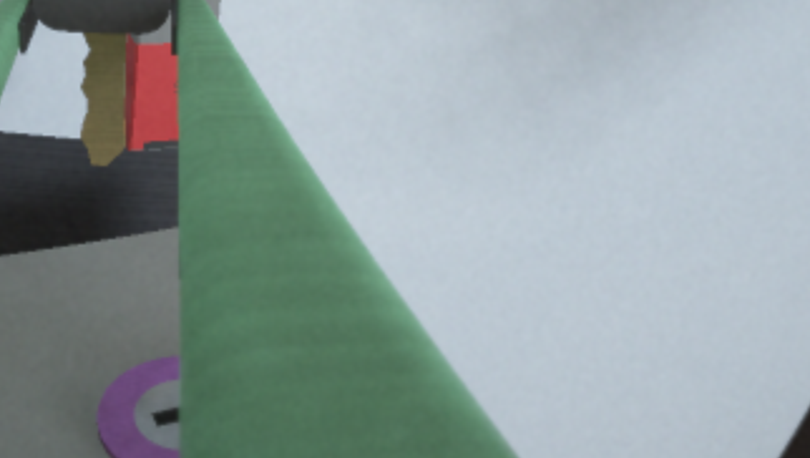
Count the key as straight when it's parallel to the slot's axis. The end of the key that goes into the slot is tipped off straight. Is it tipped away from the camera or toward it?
toward
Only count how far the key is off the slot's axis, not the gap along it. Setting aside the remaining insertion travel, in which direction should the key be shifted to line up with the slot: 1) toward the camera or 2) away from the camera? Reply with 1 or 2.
1
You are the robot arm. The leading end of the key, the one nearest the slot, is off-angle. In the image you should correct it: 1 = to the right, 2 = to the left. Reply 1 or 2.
1
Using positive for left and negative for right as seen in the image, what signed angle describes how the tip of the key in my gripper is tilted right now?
3.3°
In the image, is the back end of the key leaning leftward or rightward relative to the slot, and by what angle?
Rightward, 3.3°
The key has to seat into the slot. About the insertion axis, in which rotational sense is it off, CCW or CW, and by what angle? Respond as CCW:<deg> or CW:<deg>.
CW:17.1
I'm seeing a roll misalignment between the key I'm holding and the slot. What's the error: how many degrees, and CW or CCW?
17.1° CW
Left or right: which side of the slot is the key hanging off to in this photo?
left
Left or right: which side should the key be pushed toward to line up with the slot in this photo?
right
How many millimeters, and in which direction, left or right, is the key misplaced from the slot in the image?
12 mm, left
